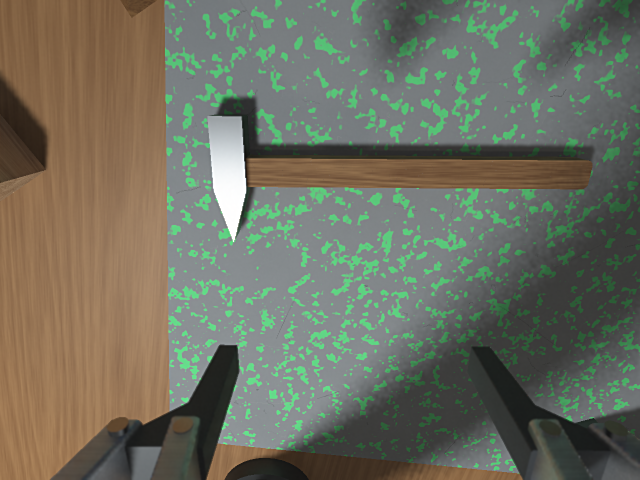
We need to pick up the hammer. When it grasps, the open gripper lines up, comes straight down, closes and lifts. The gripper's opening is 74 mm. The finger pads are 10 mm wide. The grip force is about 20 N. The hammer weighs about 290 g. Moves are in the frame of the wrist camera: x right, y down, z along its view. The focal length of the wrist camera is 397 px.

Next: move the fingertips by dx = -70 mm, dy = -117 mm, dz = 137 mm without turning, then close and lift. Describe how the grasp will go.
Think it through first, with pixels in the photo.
Open fingertips: (175, 122) and (286, 122)
Their height above the table: 11 mm
Way in: clear.
The fingers overlap it by 11 mm from their tips.
Width at the pads: 21 mm
Once gripped, the pads press on it head-on.
Weight: about 290 g
Center of mass: (260, 167), 37 mm horizontally from the middle of where it's gripped
The pads can hold that.
Answer: It's held firmly, and lifts cleanly.

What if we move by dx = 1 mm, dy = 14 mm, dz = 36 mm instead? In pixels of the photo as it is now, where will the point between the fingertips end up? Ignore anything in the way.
(349, 365)

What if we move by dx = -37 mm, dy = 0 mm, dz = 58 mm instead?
(263, 322)
